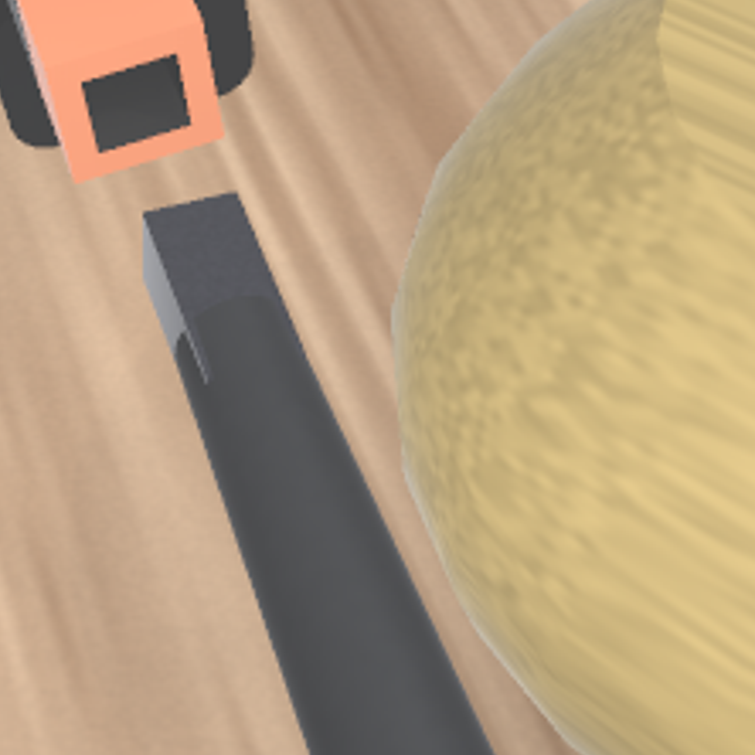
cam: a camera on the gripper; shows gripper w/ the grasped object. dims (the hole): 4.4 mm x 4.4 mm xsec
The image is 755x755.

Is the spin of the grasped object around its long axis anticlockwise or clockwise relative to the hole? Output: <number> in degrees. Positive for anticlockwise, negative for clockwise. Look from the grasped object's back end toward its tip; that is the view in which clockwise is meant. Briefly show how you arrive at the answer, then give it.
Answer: Across its tip, its midline runs from [140, 242] to [234, 220]
Matched to the hole, that would run from [141, 246] to [233, 216]
So it's rolled about 8° clockwise
So: -8

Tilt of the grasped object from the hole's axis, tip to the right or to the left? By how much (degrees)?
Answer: 0°

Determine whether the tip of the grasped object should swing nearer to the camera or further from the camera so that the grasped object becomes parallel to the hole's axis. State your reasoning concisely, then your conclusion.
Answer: Tip at [187, 231]
20 mm back along its center line: [350, 633]
If it were straight, that would be at [338, 603]
The difference has a component of 35.2 px further from the camera
At about 15.12 px/mm, that's 35.2 / 15.12 = 2.3 mm
Its back end leans asin(2.3 / 20) = 7° that way, so its tip points nearer to the camera
So: Further
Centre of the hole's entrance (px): [137, 104]
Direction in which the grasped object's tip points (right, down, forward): [-0.30, -0.77, 0.56]
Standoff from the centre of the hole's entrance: 8.3 mm
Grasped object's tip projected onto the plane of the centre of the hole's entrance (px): [136, 105]
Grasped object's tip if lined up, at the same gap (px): [188, 230]
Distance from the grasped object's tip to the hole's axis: 0.1 mm
